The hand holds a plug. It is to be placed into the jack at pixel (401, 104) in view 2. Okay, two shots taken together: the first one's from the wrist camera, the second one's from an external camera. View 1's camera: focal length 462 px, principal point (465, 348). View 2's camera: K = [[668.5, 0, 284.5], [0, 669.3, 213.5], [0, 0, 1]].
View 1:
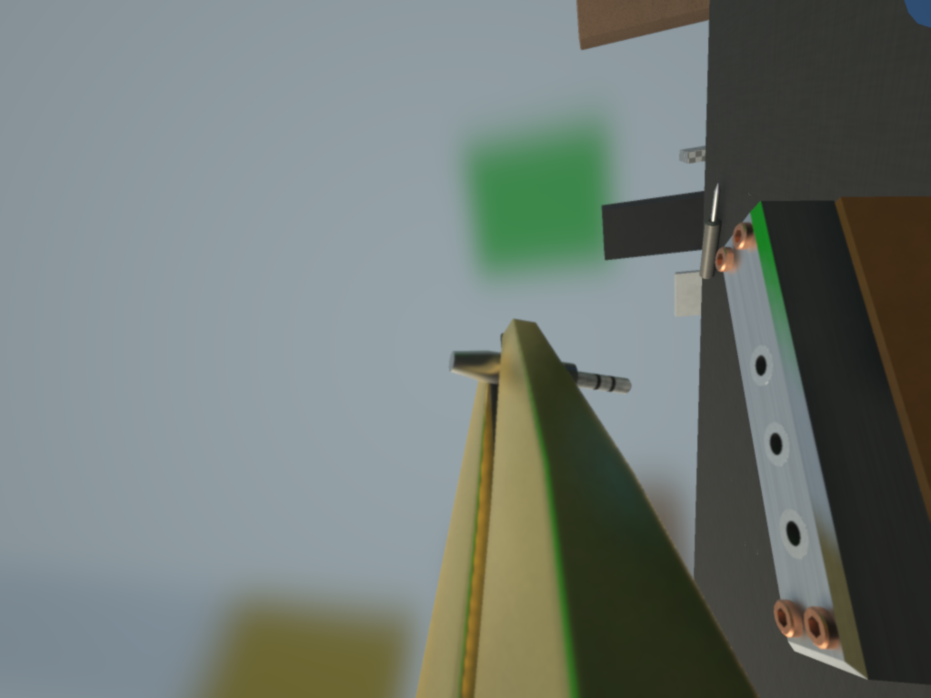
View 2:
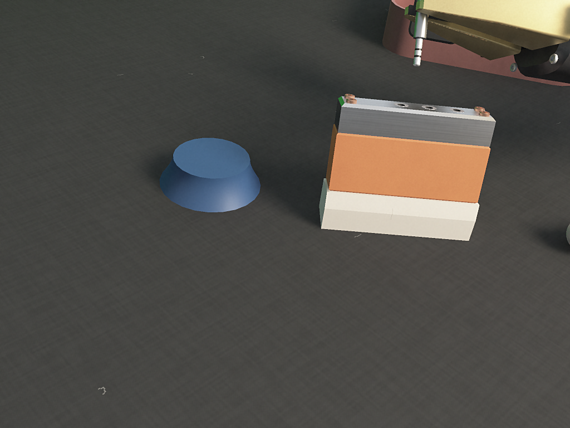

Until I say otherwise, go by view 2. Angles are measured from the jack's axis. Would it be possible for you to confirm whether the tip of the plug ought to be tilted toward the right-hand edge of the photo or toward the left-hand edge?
It ought to be tilted toward the left-hand edge.

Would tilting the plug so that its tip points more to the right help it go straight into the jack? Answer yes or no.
no

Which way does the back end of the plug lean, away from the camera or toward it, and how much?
Away from the camera, 20 degrees.

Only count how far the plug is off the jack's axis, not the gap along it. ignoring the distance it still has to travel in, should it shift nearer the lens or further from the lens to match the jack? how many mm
further from the lens, 9.3 mm

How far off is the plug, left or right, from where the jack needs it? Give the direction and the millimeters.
4.2 mm right
